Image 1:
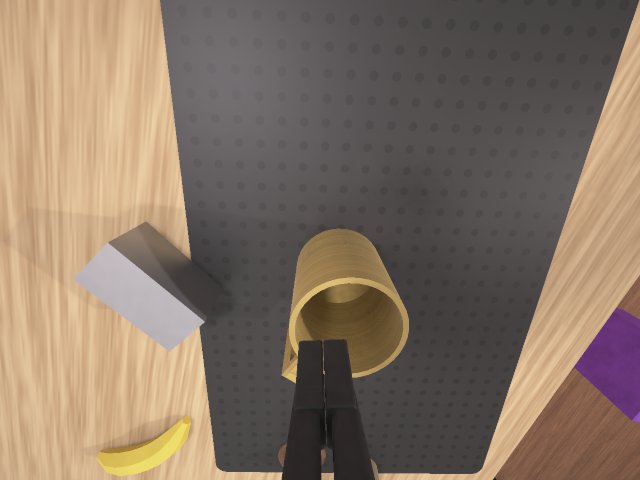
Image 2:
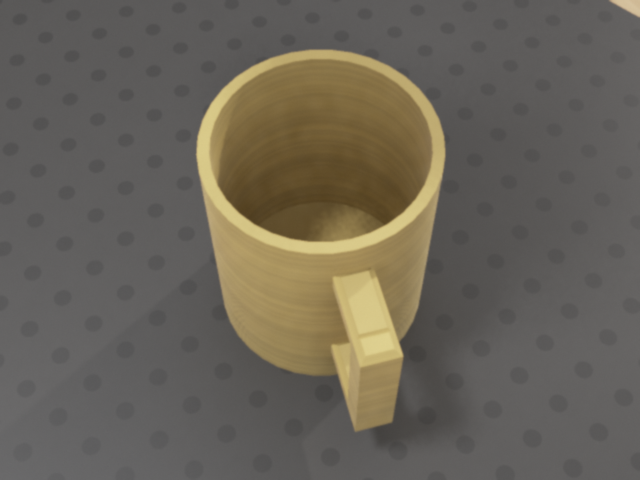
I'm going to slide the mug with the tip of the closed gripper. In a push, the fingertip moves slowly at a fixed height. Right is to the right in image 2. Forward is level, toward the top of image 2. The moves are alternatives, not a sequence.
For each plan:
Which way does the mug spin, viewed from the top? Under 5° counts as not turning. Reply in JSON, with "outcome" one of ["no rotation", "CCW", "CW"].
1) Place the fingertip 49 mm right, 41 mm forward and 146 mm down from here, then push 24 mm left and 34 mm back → {"outcome": "CCW"}
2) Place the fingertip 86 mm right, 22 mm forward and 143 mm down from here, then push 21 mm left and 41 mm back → {"outcome": "CW"}
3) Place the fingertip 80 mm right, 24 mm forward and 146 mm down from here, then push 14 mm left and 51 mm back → {"outcome": "CW"}
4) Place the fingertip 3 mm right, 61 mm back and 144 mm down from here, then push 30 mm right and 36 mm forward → {"outcome": "CW"}
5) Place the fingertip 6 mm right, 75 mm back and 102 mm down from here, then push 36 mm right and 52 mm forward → {"outcome": "no rotation"}
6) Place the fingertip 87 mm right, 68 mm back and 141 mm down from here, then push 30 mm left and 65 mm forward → {"outcome": "CCW"}
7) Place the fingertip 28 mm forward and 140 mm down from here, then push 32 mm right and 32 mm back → {"outcome": "no rotation"}
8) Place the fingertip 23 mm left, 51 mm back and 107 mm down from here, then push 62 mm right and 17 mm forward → {"outcome": "CCW"}
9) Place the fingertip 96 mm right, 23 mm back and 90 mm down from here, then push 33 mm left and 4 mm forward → {"outcome": "no rotation"}
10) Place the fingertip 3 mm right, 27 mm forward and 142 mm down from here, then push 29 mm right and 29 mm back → {"outcome": "no rotation"}
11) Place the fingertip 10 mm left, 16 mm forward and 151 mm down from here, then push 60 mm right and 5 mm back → {"outcome": "CW"}
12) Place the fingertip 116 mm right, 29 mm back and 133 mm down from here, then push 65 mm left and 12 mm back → {"outcome": "CW"}
